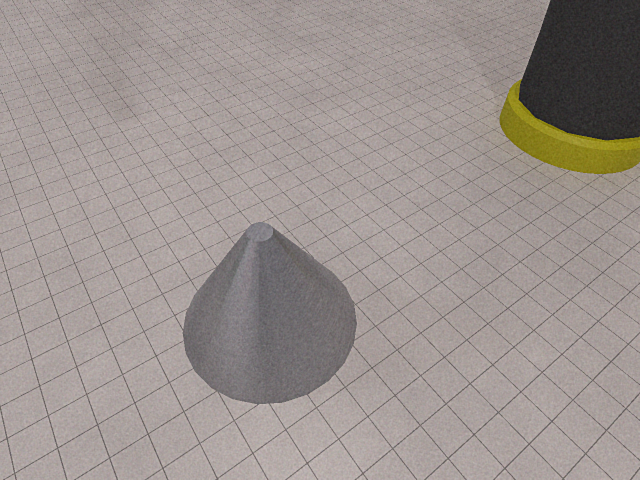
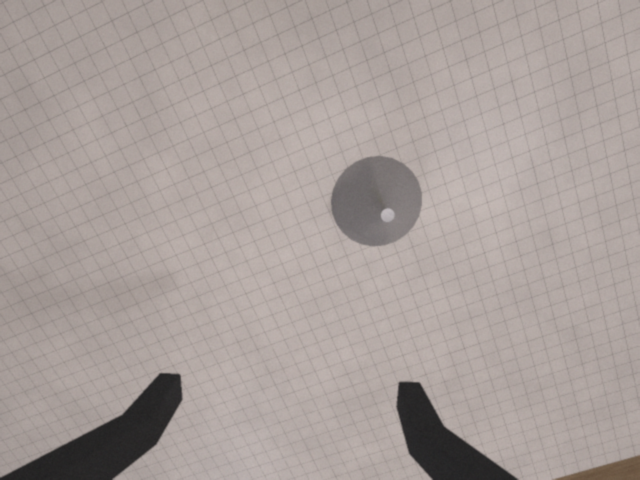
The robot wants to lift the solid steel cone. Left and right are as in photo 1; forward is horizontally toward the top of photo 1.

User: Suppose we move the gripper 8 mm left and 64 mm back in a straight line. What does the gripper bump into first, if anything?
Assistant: Nothing
